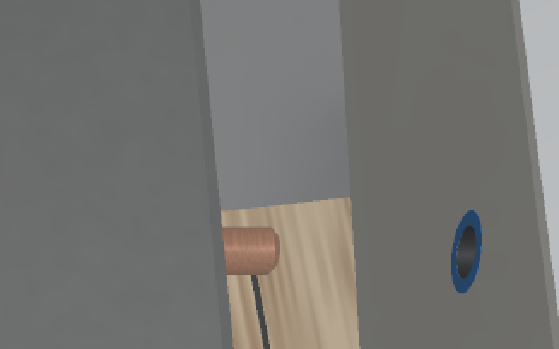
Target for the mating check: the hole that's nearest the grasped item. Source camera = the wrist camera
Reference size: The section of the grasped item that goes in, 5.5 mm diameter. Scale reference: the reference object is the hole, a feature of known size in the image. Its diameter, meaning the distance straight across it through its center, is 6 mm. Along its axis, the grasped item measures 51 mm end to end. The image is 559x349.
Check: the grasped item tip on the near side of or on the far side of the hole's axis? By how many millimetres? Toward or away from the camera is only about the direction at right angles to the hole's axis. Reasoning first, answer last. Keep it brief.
Tip at (275, 251), hole at (466, 252)
Gap along the axis ≈ 21.2 mm
Pushed straight in, it lands at (466, 252)
Its miss has a component of 0.0 px to the far side
Scale that way ≈ 3.18 px/mm
Offset = 0.0 / 3.18 = 0.0 mm
Answer: 0.0 mm

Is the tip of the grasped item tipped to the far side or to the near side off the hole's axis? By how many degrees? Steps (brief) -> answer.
Tip at (275, 251)
10 mm back along its center line: (189, 251)
If it were straight, that would be at (187, 250)
The difference has a component of 1.1 px to the near side
At about 0.91 px/mm, that's 1.1 / 0.91 = 1.2 mm
Its rear end leans asin(1.2 / 10) = 7° that way, so its tip points to the far side
Answer: Far side, 7 degrees

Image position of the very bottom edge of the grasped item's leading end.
(273, 268)

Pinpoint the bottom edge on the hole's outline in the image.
(463, 278)

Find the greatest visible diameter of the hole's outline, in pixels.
54 px

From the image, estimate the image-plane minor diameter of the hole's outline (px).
19 px

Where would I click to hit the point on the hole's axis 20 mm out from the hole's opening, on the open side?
(285, 251)

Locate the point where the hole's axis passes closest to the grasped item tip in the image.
(275, 251)

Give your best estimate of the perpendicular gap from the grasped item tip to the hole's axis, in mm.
0.0 mm
